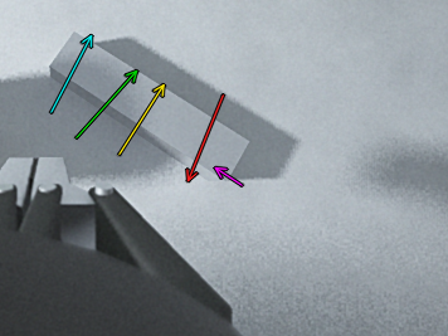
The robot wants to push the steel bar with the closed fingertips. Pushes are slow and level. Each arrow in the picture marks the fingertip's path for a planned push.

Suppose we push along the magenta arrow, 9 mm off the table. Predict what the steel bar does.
It slides along with almost no turn.
